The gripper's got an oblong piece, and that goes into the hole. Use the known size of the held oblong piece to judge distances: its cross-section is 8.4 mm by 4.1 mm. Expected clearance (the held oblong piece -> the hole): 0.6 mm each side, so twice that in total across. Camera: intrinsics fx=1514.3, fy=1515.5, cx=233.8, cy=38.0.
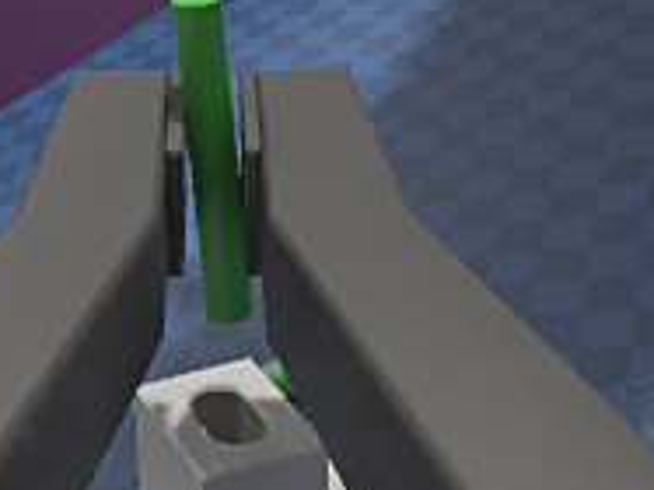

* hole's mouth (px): [227, 412]
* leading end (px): [229, 301]
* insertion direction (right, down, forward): [0.03, 0.95, 0.31]
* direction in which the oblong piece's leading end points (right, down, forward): [0.09, 0.95, 0.30]
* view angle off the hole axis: 58°
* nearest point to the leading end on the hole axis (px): [224, 317]

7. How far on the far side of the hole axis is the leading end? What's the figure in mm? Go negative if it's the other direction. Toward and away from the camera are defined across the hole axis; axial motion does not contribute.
2.9

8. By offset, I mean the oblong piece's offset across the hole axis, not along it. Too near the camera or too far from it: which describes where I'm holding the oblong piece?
Too far from it.

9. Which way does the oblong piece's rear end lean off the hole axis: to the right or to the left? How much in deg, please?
4° left

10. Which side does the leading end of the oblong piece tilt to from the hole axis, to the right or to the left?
right

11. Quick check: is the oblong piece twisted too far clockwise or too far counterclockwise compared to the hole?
clockwise

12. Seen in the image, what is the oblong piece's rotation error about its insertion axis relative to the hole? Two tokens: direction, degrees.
clockwise 23

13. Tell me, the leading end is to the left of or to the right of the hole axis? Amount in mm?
0.5 mm right

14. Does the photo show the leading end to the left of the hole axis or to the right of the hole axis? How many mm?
0.5 mm right
